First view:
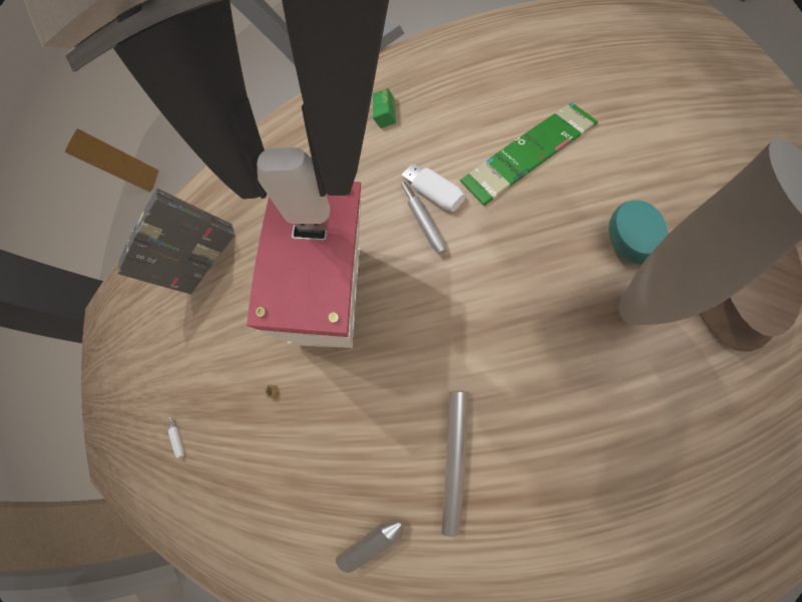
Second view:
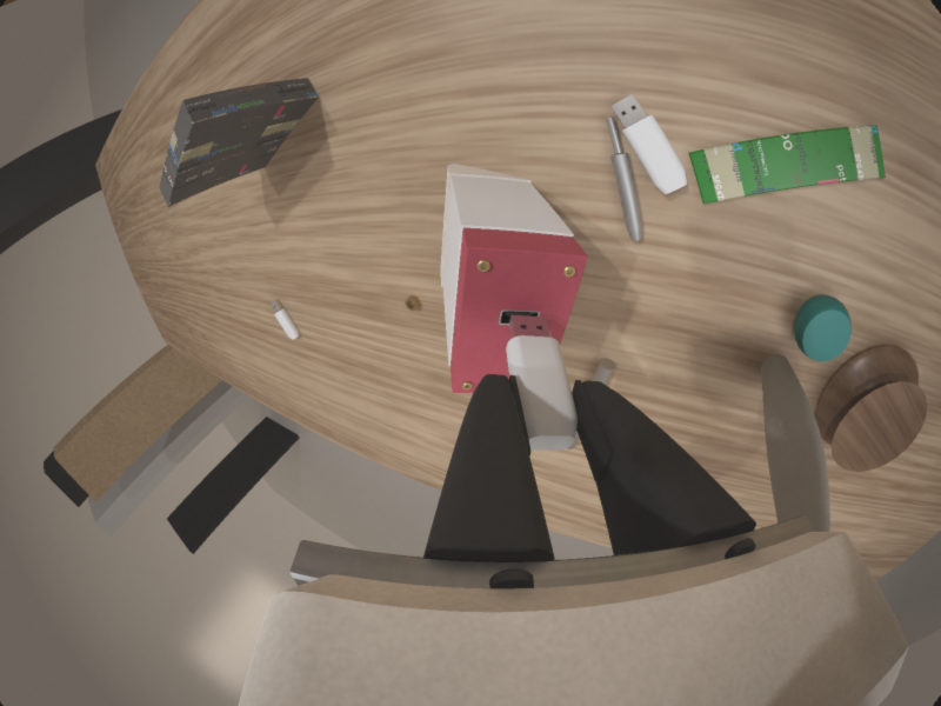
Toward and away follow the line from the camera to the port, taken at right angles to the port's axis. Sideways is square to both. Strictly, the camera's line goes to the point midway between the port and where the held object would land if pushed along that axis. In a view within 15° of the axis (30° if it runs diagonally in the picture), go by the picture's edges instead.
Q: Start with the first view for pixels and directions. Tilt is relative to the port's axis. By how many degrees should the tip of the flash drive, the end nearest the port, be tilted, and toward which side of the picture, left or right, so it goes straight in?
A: 5° to the left
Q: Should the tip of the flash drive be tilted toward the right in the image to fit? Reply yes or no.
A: no
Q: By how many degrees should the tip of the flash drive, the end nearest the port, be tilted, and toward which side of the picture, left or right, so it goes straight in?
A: 5° to the left
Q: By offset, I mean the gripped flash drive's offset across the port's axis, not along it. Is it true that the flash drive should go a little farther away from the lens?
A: No
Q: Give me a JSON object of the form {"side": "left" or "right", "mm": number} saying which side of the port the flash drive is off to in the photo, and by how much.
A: {"side": "right", "mm": 2.3}
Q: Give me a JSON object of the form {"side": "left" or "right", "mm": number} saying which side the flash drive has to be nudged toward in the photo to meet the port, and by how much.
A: {"side": "left", "mm": 2.3}
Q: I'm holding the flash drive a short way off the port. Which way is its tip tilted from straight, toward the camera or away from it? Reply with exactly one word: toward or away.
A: away
